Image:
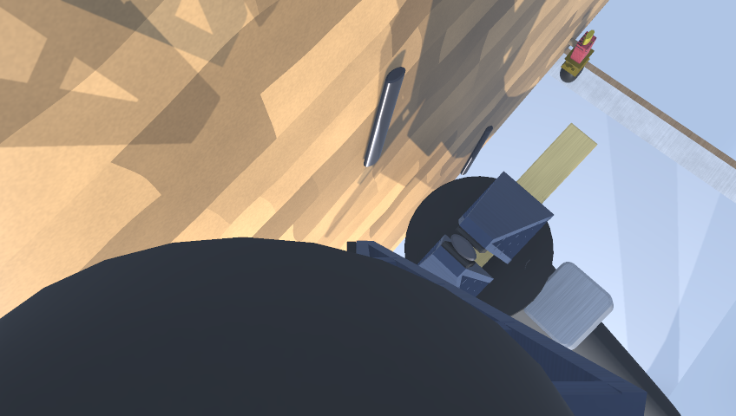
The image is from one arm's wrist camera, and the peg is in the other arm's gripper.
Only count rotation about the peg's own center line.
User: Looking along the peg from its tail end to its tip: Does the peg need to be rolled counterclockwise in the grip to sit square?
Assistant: no

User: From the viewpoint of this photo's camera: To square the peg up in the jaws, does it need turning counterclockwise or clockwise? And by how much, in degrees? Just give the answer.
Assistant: counterclockwise, 4 deg

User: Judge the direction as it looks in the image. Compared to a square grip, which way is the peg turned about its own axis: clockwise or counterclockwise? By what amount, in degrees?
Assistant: clockwise, 4 deg
